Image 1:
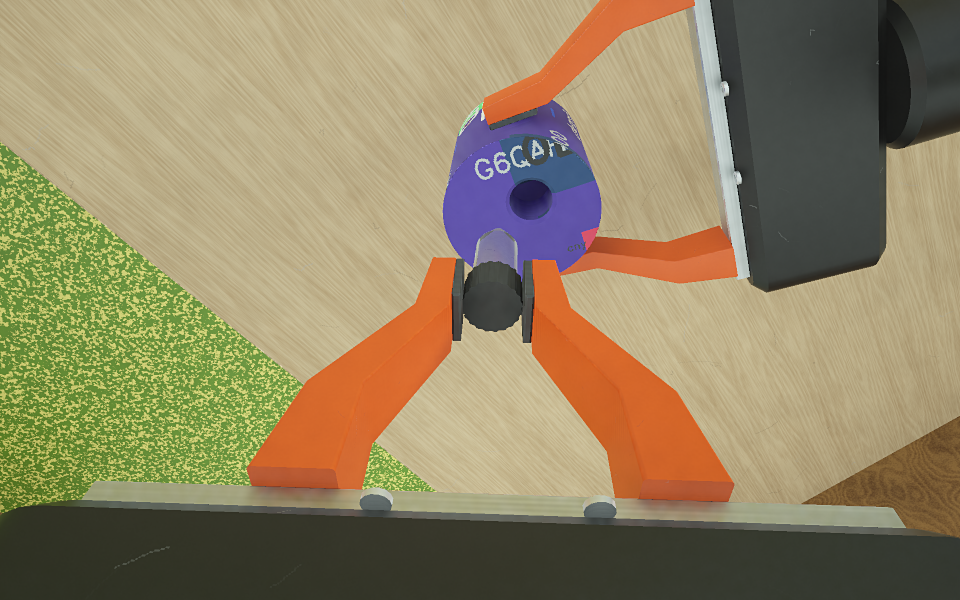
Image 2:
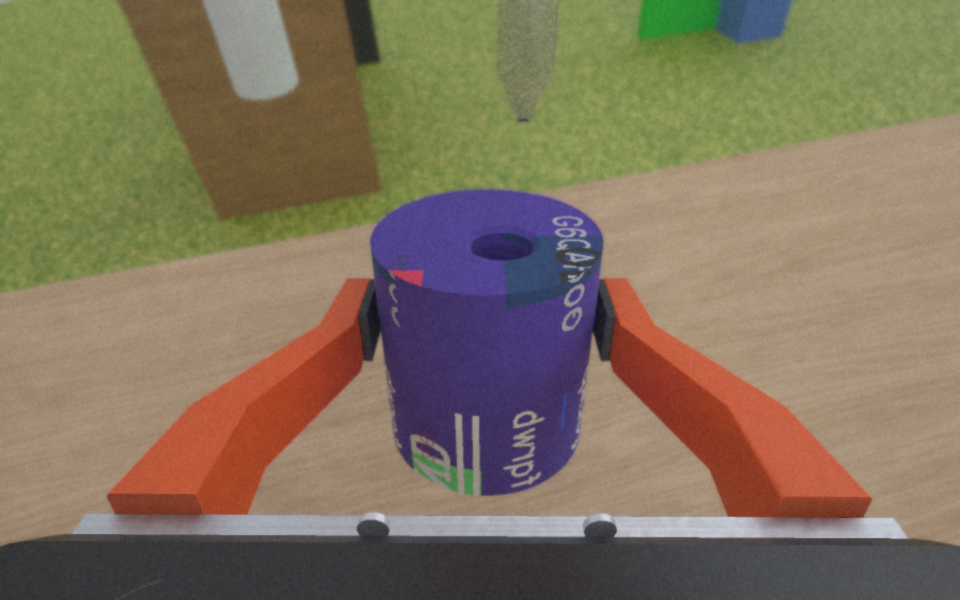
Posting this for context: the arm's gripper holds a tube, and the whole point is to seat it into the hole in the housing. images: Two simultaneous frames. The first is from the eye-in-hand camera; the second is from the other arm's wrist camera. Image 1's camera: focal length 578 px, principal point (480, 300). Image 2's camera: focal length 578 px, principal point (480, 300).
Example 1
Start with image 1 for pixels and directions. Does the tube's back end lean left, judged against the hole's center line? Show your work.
Tip at (498, 232)
30 mm back along its center line: (494, 279)
If it were straight, that would be at (497, 279)
The difference has a component of 3.4 px left
At about 3.5 px/mm, that's 3.4 / 3.5 = 1.0 mm
Its back end leans asin(1.0 / 30) = 2° that way, so its tip points right
Final answer: yes

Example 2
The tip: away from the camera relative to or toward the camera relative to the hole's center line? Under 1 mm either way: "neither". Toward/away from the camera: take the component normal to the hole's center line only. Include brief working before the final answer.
Image 1: tip at (498, 232), hole at (531, 201)
Image 2: tip at (523, 120), hole at (502, 242)
Let g be the gap along the axis, d the offset away from image 1's camera, and s the offset to the right in image 1
s ≈ -11.8 mm
In image 1 it looks 8.6 mm out along the axis: 0.4 g + 0.91 d + 0.06 s = 8.6
In image 2 it looks 29.0 mm out along the axis: 0.89 g + 0.12 d - 0.44 s = 29.0
Solving: g = 27.0 mm, d = -1.6 mm
Final answer: toward

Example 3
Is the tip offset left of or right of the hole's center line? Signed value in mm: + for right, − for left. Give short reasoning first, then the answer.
Tip at (498, 232), hole at (531, 201)
Gap along the axis ≈ 27.0 mm
Pushed straight in, it lands at (498, 199)
Its miss has a component of 32.2 px left
Scale that way ≈ 2.72 px/mm
Offset = 32.2 / 2.72 = 11.8 mm
Final answer: -11.8
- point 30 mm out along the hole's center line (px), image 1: (534, 239)
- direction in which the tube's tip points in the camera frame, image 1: [0.06, -0.55, 0.83]
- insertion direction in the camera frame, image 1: [0.03, -0.55, 0.84]
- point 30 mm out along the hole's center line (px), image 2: (504, 120)
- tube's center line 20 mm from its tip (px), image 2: (527, 28)
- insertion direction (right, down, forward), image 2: [0.01, 0.84, 0.55]
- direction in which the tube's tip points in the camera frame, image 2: [0.00, 0.85, 0.52]
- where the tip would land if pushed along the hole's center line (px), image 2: (519, 223)

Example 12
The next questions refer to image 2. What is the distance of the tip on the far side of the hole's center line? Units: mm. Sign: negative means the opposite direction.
11.1

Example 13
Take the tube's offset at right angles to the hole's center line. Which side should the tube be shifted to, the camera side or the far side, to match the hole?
The camera side, 11.1 mm.
